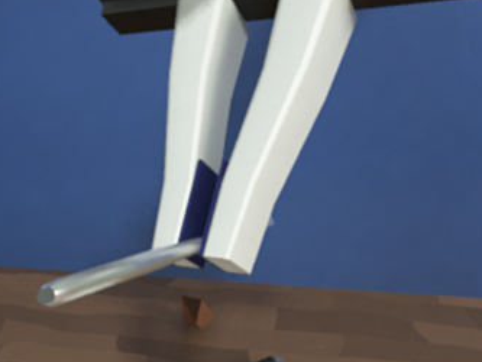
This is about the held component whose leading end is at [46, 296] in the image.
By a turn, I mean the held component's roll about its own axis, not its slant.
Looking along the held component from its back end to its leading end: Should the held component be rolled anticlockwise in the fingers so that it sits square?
Yes

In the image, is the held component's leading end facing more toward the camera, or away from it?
Toward

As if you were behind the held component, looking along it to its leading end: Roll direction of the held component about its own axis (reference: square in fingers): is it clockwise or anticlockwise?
Clockwise
